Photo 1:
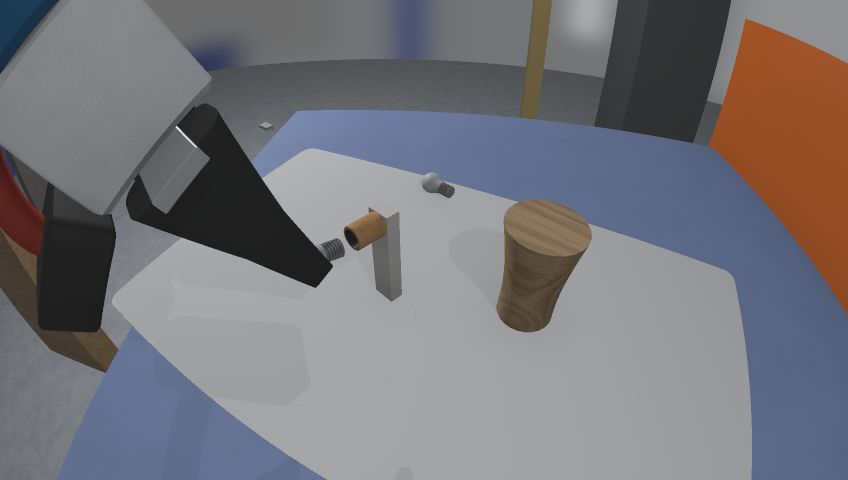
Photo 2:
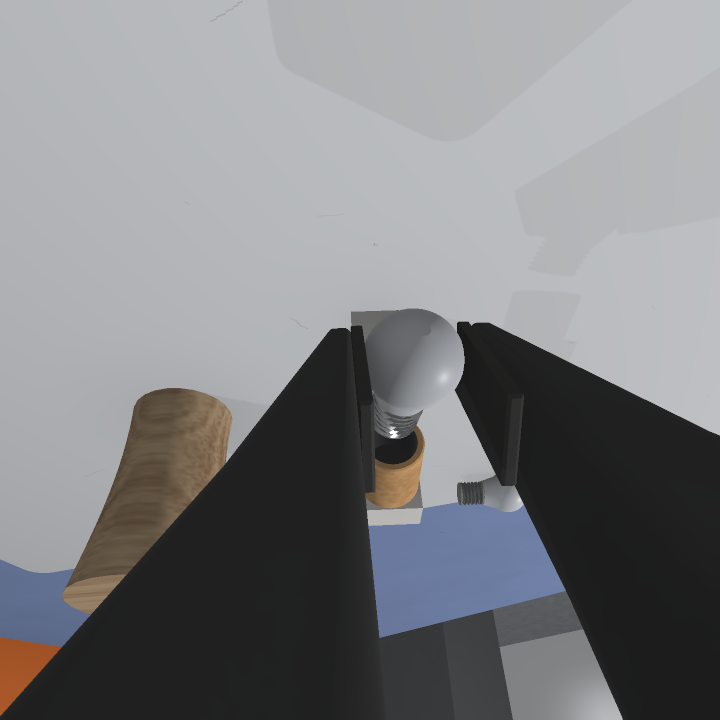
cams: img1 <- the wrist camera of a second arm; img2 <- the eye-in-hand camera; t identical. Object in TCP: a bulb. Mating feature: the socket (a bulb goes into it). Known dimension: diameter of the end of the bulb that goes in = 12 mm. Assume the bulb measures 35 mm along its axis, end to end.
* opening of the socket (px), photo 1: (351, 238)
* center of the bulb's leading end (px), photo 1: (340, 247)
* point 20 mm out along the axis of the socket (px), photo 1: (324, 254)
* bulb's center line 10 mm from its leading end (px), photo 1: (325, 253)
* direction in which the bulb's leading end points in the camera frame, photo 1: [0.77, -0.31, 0.56]
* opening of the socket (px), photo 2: (391, 441)
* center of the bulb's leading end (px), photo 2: (392, 417)
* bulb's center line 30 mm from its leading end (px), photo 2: (417, 345)
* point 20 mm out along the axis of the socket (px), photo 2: (395, 393)
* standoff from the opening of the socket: 9 mm
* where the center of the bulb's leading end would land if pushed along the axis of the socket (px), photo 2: (391, 437)
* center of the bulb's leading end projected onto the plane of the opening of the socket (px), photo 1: (351, 240)
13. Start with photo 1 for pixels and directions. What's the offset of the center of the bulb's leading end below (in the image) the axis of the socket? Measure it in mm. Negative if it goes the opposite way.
1
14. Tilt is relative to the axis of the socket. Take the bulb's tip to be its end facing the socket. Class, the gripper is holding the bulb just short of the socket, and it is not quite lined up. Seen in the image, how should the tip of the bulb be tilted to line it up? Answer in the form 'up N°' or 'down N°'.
up 9°
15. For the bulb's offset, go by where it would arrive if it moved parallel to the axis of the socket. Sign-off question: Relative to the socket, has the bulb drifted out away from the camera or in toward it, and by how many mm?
Out away from the camera, 1 mm
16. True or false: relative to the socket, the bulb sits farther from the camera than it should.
True
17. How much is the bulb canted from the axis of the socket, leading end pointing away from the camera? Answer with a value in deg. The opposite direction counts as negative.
0
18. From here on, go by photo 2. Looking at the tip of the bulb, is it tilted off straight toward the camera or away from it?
Away
